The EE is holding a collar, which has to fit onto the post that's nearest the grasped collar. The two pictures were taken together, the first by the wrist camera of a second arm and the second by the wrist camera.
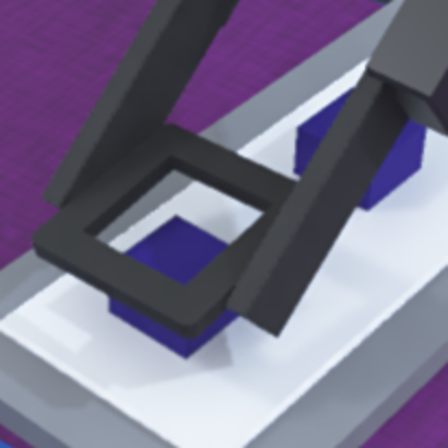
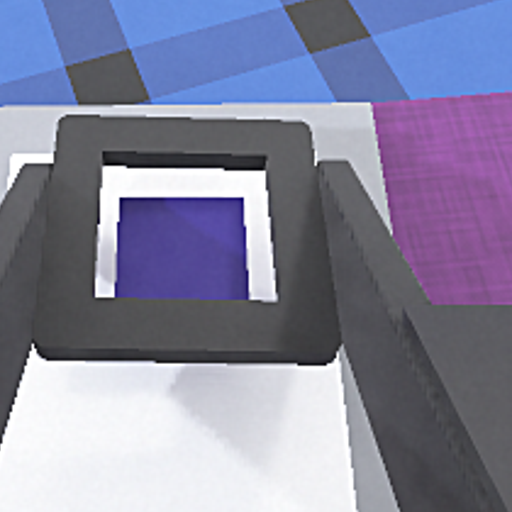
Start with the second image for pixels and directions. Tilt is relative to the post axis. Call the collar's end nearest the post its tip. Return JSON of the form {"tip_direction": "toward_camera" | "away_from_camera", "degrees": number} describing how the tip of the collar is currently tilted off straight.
{"tip_direction": "toward_camera", "degrees": 7}

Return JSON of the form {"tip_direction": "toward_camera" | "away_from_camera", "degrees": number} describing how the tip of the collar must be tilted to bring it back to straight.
{"tip_direction": "away_from_camera", "degrees": 7}

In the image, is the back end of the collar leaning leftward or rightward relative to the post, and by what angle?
Rightward, 4°

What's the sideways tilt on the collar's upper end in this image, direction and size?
Right, 4°

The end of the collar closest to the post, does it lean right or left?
It leans left.
